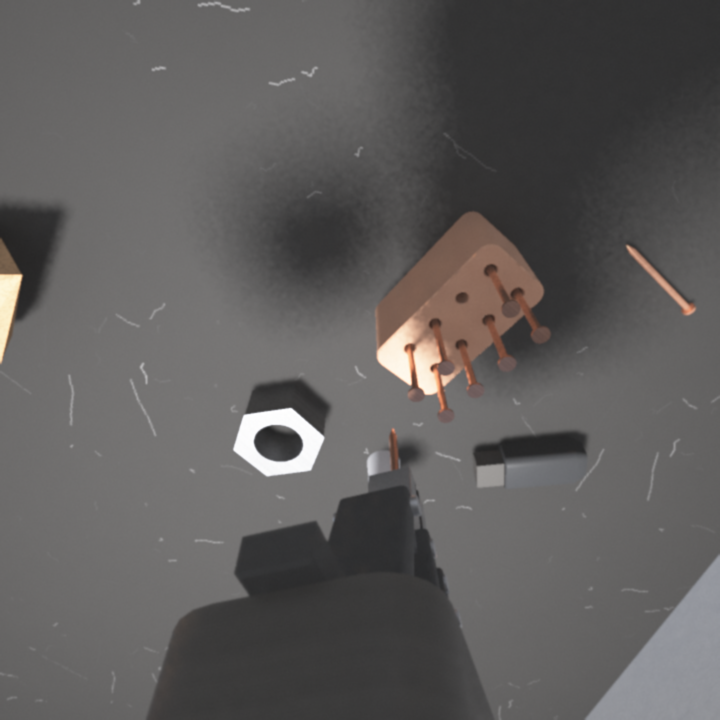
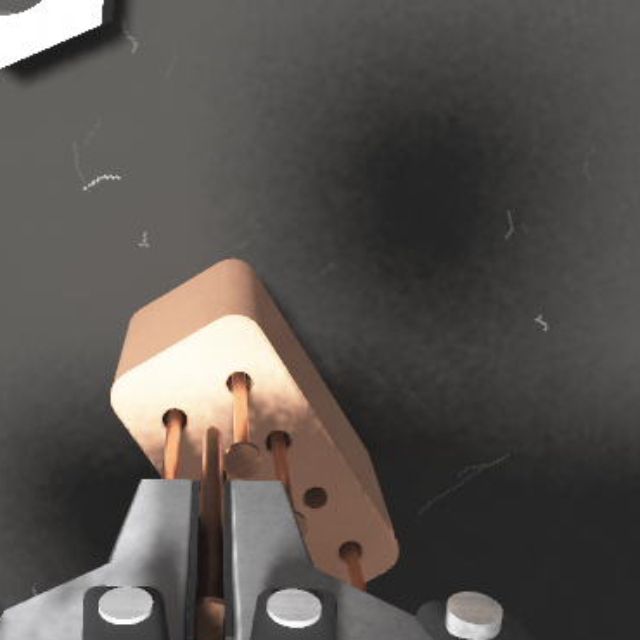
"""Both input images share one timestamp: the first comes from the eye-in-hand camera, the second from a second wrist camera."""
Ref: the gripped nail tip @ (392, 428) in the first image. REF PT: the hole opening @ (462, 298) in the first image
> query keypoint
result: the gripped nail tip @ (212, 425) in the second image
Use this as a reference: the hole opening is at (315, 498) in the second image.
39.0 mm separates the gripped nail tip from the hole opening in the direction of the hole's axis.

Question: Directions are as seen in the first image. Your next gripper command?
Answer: Shift the gripped nail 32.1 mm right and 22.3 mm to the near side. Then guide it straight in.

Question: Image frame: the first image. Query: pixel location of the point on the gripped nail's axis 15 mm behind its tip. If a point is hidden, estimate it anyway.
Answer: (394, 460)

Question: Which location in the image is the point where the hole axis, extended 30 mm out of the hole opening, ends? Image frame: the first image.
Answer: (477, 339)

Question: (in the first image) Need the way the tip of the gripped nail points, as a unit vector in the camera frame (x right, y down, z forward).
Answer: [0.02, -0.54, 0.84]

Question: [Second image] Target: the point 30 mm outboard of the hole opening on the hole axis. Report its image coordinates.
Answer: (332, 591)

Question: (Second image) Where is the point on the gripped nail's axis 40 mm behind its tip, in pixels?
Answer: (210, 590)

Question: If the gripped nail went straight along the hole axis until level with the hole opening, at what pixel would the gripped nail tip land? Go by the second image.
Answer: (214, 331)

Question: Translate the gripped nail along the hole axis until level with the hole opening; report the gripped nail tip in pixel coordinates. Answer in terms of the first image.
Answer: (388, 365)
